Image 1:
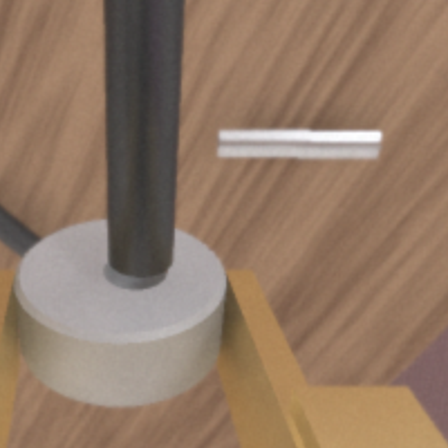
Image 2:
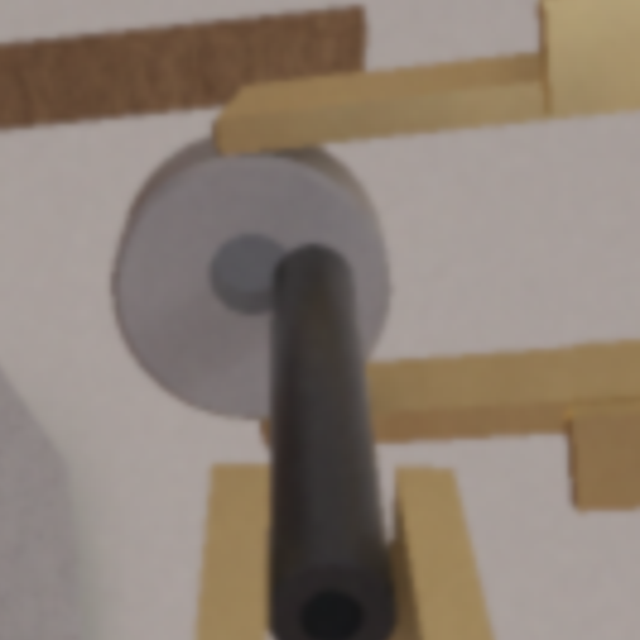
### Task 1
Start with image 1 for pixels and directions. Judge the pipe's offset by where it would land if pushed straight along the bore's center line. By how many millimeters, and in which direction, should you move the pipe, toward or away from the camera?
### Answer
9 mm away from the camera
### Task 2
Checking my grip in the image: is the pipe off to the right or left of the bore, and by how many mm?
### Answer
Right, 1 mm
